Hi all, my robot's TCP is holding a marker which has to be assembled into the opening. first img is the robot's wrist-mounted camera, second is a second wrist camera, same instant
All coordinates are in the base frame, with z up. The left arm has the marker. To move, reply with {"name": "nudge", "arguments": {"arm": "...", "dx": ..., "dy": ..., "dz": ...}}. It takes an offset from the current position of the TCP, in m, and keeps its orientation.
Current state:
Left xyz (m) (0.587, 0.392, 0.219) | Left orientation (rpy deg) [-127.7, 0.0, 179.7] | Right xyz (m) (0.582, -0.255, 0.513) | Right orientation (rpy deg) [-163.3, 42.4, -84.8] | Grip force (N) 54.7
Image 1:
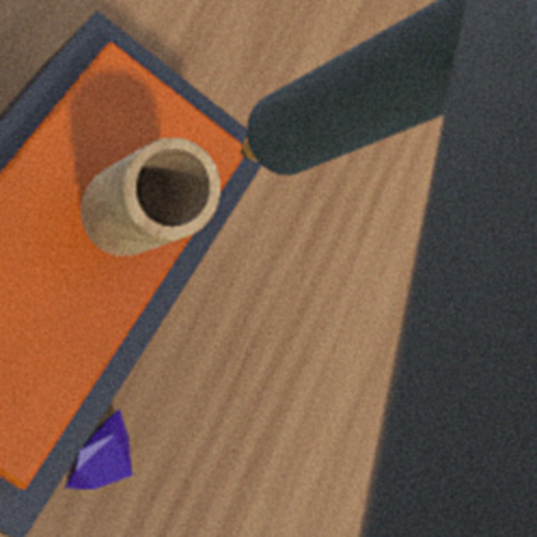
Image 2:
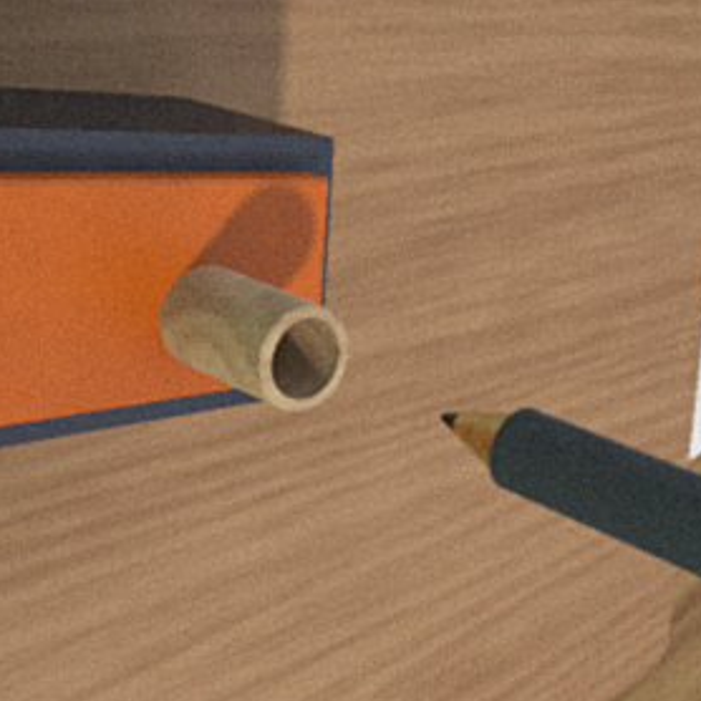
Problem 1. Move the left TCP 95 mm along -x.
{"name": "nudge", "arguments": {"arm": "left", "dx": -0.095, "dy": 0.000, "dz": 0.000}}

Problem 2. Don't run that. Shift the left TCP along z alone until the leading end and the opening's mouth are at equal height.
{"name": "nudge", "arguments": {"arm": "left", "dx": 0.000, "dy": 0.000, "dz": -0.036}}
